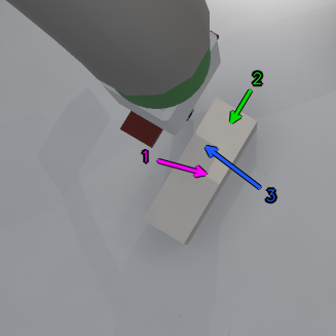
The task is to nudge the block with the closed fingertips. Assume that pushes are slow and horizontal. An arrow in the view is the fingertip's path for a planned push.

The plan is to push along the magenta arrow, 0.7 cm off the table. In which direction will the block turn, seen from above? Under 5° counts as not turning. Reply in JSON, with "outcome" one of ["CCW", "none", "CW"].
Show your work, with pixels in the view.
The push goes from (158, 161) to (204, 173).
In the view, it goes mostly right.
The center of mass is at (201, 172).
The push's line passes through the center of mass.
Pushing right, through the center of mass, slides it with almost no turn.
Answer: {"outcome": "none"}
